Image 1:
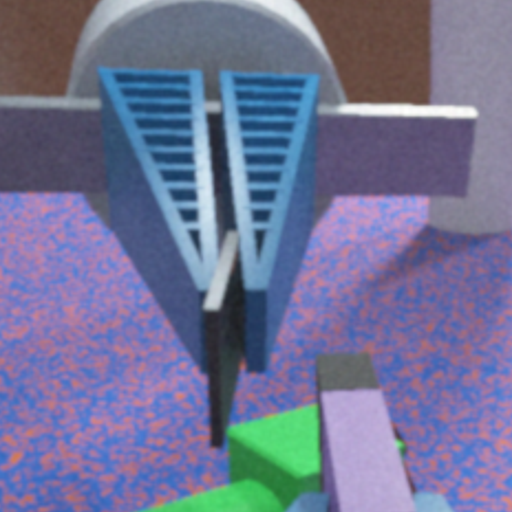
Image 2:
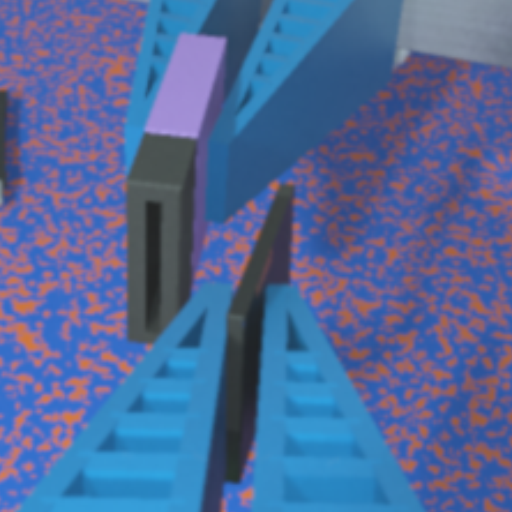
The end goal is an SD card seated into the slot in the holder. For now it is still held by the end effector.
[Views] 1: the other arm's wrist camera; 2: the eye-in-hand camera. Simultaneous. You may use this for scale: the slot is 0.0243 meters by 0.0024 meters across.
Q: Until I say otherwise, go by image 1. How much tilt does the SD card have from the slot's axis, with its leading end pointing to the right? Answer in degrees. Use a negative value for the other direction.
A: -6
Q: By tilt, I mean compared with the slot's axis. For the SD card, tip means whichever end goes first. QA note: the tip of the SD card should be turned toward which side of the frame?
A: Right
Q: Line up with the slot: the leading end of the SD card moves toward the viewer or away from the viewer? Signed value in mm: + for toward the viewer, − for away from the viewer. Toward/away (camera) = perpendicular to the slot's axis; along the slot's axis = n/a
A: -9.0
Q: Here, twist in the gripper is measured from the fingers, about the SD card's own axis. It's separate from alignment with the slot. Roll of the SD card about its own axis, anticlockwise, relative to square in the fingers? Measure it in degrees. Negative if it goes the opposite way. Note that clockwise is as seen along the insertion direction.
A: -1
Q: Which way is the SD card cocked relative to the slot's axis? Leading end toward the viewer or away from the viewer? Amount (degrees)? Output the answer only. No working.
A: 5° away
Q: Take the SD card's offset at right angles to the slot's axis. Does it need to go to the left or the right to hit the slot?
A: right
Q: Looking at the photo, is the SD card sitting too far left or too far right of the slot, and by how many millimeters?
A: Too far left, 18.9 mm
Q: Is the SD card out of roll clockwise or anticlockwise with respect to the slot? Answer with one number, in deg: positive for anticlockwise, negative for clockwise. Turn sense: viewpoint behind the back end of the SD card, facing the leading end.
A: 3
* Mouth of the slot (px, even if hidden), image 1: (343, 443)
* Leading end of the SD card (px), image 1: (213, 382)
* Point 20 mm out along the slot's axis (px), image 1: (334, 391)
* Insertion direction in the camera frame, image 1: [0.12, 0.46, -0.88]
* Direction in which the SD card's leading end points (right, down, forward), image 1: [0.02, 0.54, -0.84]
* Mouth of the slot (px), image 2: (153, 270)
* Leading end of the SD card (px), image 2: (283, 260)
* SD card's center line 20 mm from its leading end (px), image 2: (254, 343)
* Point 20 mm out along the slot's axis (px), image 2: (125, 362)
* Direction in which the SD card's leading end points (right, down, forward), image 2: [0.14, -0.50, 0.85]
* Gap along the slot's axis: 5.7 mm
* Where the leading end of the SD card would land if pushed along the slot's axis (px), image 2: (287, 236)
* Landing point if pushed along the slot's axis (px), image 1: (212, 397)
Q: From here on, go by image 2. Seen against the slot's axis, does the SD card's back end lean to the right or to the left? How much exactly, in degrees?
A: 7° left
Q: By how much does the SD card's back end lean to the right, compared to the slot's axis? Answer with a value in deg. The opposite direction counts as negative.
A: -7
